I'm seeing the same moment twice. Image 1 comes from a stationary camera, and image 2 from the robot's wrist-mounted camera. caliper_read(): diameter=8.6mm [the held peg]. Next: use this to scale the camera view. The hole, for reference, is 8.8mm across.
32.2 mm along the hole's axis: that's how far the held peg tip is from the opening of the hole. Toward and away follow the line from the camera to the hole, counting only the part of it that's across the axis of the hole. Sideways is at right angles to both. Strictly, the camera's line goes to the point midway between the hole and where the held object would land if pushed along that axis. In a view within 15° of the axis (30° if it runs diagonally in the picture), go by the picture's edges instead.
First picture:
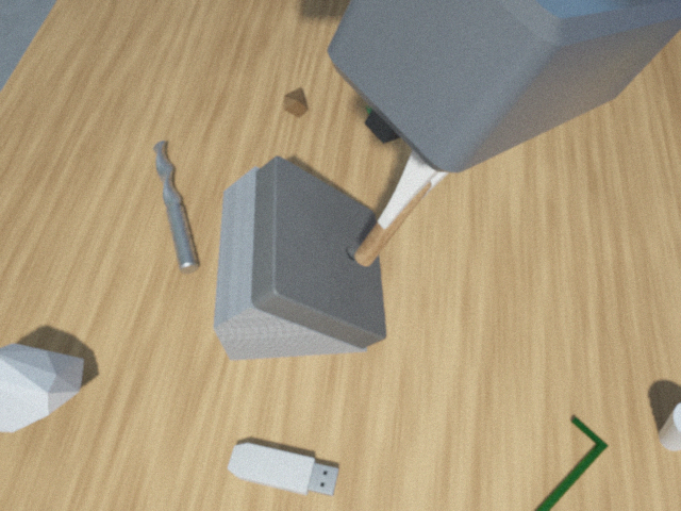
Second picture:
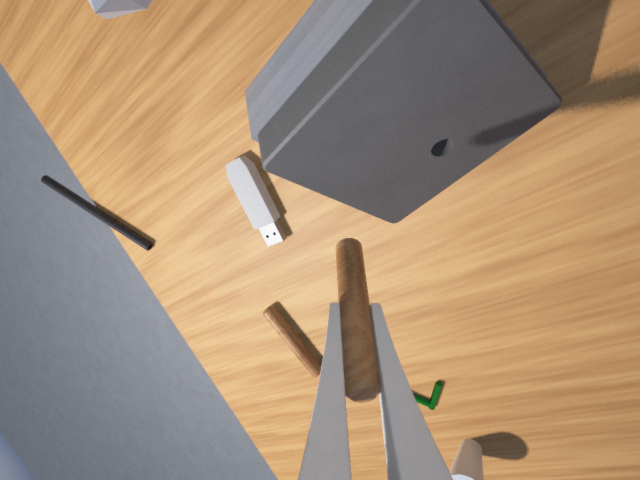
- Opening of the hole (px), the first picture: (351, 252)
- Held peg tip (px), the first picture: (362, 259)
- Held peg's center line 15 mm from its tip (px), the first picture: (378, 238)
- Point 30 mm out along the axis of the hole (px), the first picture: (394, 228)
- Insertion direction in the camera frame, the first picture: [-0.71, 0.41, 0.58]
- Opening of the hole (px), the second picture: (442, 147)
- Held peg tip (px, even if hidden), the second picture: (348, 245)
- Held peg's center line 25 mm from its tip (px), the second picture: (354, 303)
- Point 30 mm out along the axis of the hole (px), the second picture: (474, 211)
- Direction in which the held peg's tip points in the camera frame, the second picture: [-0.02, -0.62, 0.78]
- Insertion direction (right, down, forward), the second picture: [-0.19, -0.82, 0.54]
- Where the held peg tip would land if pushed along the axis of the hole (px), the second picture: (328, 172)
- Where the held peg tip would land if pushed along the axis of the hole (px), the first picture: (312, 287)
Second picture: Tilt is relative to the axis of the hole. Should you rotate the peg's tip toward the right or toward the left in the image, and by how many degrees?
Toward the left, 3°
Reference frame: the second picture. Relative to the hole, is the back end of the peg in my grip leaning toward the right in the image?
No
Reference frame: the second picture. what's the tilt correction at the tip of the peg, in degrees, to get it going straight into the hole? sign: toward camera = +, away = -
+20°
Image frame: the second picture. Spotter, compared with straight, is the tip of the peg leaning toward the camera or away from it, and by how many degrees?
Away from the camera, 20°
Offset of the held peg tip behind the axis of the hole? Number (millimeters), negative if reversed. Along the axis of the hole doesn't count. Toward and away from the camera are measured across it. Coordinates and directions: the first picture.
-43.0
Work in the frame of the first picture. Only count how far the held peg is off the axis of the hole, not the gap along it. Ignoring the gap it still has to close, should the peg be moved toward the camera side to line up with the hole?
No
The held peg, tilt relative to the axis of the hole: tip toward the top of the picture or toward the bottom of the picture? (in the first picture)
Down
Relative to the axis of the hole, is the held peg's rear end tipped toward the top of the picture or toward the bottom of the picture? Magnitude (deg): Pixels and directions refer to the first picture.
18° up
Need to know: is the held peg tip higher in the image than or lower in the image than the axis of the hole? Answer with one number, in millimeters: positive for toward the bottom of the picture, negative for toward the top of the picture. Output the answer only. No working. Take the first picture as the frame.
+5.3
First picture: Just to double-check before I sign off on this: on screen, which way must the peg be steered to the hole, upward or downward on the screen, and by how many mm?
Upward, 5.3 mm
